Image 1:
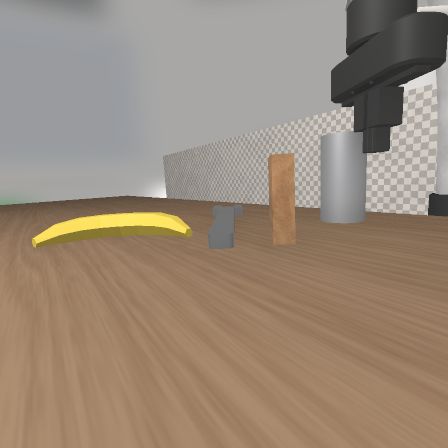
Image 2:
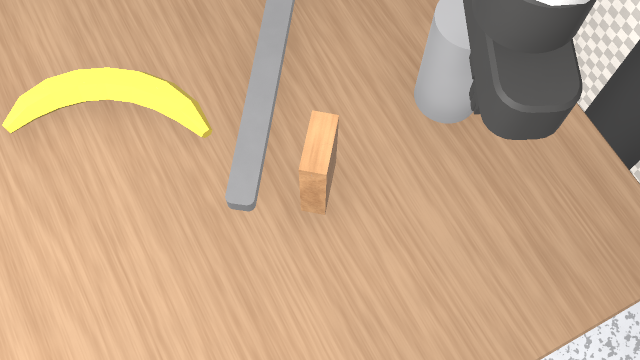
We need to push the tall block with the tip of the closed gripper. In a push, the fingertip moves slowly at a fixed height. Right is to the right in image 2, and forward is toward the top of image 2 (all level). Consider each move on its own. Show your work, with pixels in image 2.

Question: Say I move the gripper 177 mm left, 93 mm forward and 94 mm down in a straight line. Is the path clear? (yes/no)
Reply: Path of the gripper's tip: (483, 101) to (265, 64)
Height above the table: 88 mm to -5 mm
After 12 mm, a finger hits the solid steel cylinder at (476, 54).
Answer: no

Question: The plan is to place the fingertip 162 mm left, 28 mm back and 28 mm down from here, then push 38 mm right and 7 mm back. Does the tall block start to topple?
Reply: Center of mass: (318, 165)
Path: (275, 149) to (323, 157)
The push is 61 mm up, and the edge of the base is 11 mm past the center of mass.
Tipping takes table friction over about 0.2, and most tables have more.
Answer: Yes.
